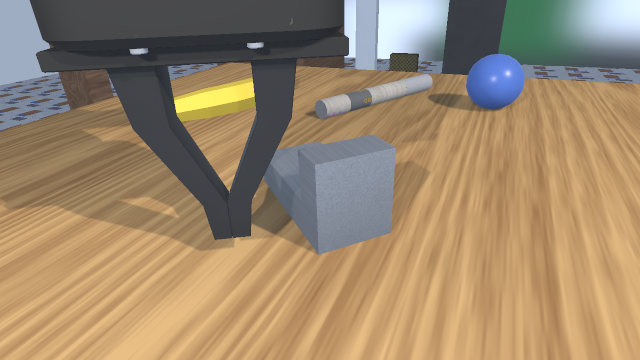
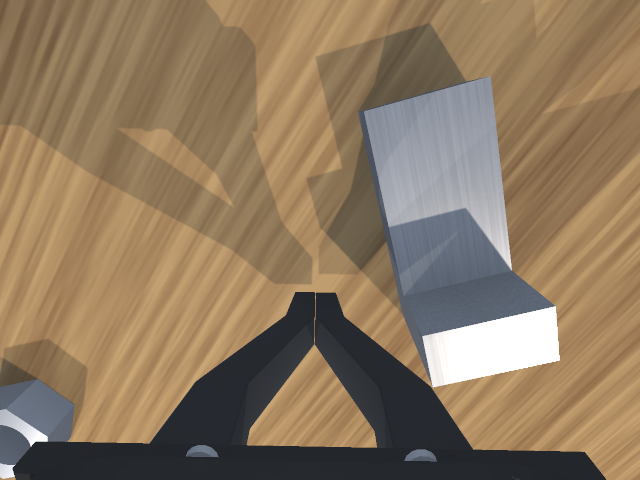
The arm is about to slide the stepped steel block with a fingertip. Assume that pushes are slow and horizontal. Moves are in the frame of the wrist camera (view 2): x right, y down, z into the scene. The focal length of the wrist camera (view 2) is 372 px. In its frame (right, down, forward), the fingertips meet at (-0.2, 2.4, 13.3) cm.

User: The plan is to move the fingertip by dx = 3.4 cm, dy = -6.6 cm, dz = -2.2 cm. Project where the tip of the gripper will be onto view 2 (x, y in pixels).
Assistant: (428, 99)

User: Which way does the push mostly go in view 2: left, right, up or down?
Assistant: up

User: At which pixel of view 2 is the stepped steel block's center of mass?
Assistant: (446, 239)

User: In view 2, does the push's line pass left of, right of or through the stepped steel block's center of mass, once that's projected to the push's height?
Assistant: Left of it

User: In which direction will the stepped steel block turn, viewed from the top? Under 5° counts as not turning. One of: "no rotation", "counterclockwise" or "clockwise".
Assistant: clockwise
